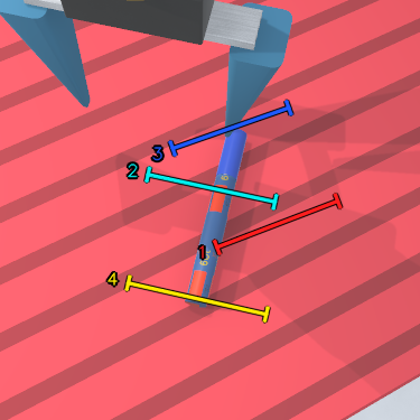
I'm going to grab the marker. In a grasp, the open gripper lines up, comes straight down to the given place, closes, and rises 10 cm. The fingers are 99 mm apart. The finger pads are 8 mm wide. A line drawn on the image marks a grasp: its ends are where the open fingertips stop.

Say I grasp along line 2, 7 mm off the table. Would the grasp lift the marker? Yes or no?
Yes
